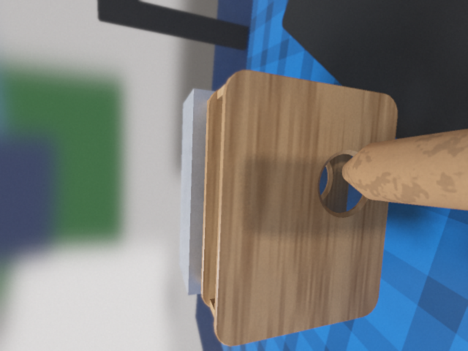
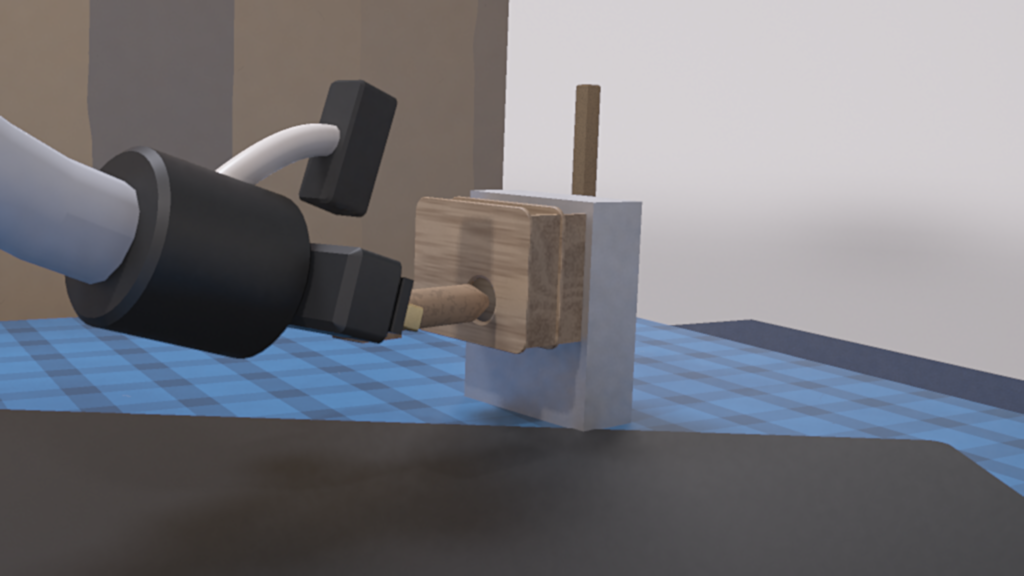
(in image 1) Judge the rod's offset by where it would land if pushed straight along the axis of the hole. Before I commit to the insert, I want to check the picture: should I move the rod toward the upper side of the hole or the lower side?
Move it toward the lower side in the picture.
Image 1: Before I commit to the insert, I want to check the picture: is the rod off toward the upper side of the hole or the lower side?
It's off toward the upper side in the picture.
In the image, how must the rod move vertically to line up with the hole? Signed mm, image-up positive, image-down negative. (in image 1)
-4.8 mm
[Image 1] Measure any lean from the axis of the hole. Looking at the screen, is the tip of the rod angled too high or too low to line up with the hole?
Too low
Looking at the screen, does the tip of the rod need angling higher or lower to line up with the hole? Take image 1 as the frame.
Higher
